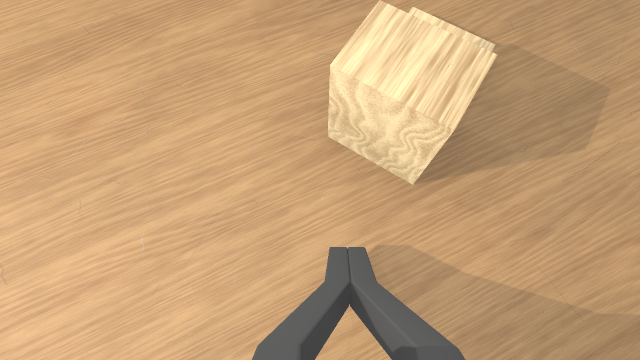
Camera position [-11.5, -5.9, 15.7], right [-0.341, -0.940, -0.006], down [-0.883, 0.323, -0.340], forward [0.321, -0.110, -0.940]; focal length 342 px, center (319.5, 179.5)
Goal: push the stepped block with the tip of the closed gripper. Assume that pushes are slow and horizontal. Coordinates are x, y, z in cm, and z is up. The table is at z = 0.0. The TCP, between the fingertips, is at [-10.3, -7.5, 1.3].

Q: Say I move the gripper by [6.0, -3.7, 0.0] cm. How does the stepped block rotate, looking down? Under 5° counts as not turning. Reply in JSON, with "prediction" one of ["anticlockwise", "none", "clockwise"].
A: {"prediction": "clockwise"}

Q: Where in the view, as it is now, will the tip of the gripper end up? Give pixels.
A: [372, 114]

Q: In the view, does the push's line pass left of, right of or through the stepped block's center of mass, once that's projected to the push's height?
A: Left of it

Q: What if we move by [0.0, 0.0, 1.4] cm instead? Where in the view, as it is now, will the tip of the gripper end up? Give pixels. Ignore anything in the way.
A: [348, 255]

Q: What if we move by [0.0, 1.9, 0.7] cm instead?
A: [303, 273]

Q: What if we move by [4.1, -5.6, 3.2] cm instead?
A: [448, 95]

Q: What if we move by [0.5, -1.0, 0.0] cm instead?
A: [364, 239]

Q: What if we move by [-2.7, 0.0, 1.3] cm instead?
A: [377, 327]
